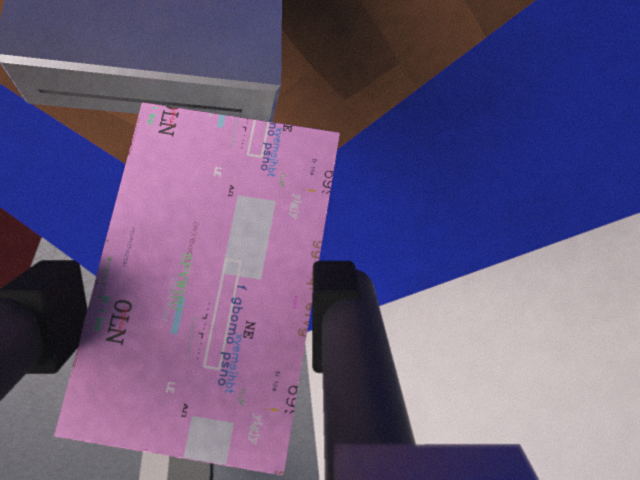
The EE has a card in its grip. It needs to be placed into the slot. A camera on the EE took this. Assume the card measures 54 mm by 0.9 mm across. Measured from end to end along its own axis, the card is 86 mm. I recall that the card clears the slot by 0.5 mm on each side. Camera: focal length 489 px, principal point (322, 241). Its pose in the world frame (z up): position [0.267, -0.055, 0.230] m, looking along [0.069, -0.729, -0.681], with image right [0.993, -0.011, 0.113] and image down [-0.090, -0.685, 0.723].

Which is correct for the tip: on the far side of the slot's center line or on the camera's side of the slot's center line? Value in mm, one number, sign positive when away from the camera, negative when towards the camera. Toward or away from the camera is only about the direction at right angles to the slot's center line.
-13
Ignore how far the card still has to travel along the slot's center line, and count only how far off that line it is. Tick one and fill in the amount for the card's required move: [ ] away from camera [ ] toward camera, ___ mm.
Away from camera, 13 mm
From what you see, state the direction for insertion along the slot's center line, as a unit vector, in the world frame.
[0.09, 0.46, -0.88]
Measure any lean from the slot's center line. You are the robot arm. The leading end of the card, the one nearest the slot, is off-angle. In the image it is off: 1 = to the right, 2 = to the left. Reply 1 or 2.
1
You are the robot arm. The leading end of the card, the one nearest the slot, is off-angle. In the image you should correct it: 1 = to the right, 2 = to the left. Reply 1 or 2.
2
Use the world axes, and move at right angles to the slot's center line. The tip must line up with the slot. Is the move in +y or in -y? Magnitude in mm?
5 mm -y
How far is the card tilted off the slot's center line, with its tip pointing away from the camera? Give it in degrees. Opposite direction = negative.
-6
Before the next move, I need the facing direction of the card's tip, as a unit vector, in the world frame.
[0.26, 0.50, -0.83]
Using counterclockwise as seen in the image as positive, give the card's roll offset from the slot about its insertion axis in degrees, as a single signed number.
11
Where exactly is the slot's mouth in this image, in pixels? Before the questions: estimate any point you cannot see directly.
(144, 101)
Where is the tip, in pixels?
(240, 117)
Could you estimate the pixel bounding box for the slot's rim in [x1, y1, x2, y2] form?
[39, 89, 240, 112]
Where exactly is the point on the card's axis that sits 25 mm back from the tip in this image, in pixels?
(221, 205)
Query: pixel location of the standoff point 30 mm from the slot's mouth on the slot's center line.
(135, 200)
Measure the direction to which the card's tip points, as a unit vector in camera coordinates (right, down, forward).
[0.16, -0.96, 0.21]
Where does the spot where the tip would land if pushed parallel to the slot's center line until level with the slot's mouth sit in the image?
(241, 89)
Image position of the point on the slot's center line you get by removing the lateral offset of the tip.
(142, 129)
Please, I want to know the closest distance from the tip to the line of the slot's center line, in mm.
29
